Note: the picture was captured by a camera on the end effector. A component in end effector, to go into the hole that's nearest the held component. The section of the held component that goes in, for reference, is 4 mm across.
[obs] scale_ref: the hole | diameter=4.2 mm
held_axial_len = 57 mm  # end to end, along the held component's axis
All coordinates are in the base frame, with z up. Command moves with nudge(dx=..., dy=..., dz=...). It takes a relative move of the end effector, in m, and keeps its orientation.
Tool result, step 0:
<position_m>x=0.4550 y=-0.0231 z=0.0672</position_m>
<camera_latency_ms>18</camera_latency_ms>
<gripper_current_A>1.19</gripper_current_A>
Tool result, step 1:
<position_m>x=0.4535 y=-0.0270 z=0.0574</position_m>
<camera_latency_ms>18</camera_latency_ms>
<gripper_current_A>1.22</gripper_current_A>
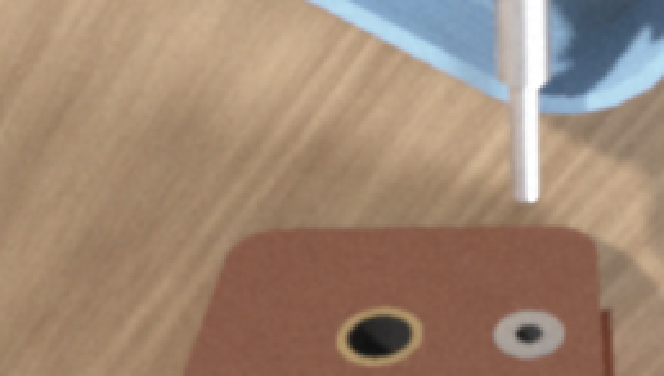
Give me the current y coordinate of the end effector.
-0.0270 m
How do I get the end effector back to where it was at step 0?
nudge(dx=0.0015, dy=0.0039, dz=0.0098)
